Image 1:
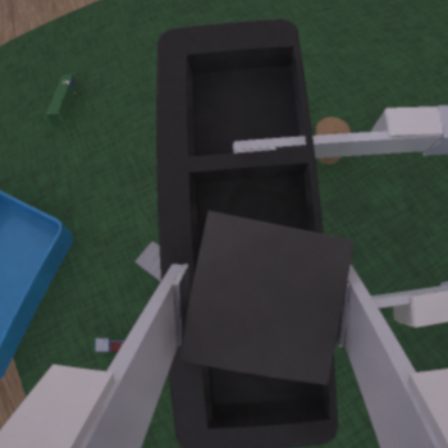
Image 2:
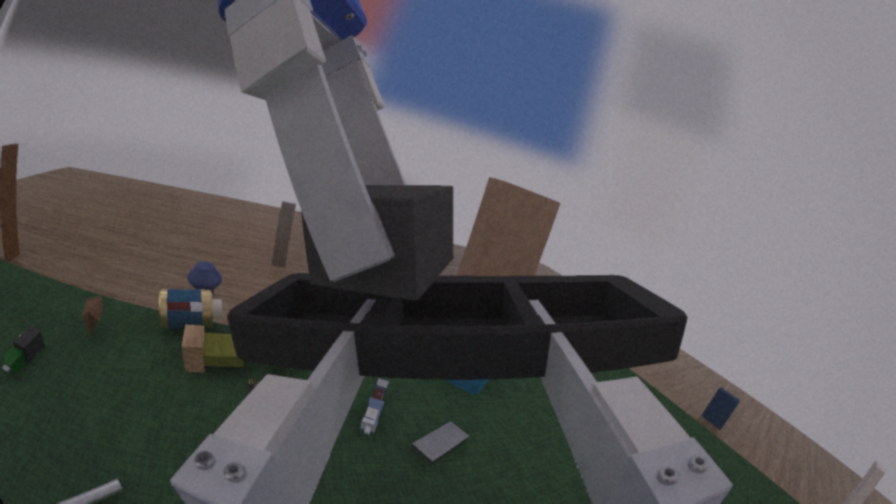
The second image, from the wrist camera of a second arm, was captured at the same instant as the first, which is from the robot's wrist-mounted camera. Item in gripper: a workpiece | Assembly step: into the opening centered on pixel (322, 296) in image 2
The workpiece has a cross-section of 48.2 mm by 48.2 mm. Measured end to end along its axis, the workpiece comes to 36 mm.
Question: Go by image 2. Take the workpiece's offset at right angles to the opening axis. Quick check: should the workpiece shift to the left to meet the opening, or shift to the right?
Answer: It should shift to the left.

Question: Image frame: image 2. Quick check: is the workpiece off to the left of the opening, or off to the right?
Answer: It's off to the right.

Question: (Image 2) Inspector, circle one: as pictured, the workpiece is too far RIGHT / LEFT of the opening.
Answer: Right

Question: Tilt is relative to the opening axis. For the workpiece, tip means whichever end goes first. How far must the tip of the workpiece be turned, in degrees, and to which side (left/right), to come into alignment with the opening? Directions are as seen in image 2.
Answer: 2 degrees, left

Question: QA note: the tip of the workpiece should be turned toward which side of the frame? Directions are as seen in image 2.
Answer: Left

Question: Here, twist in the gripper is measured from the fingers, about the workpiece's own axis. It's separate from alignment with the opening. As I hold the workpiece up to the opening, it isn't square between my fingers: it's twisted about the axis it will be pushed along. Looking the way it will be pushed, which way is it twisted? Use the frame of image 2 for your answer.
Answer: Clockwise

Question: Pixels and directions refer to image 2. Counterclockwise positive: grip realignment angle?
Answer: +11°

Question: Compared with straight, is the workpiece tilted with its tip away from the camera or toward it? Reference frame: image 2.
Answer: It's tilted with its tip away from the camera.

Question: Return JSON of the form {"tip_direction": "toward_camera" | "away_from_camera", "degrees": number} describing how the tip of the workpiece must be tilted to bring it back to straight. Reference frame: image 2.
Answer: {"tip_direction": "toward_camera", "degrees": 5}

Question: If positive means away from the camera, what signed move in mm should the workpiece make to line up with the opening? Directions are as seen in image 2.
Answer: +10.5 mm

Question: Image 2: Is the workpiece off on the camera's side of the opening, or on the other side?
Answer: the camera's side

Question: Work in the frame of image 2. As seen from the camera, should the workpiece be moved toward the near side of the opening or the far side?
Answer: far

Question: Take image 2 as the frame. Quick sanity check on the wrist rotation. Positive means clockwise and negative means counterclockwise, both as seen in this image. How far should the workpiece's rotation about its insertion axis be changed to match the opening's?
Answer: -15°

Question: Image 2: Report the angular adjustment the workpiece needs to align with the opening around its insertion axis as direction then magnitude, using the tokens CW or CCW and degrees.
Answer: CCW 15
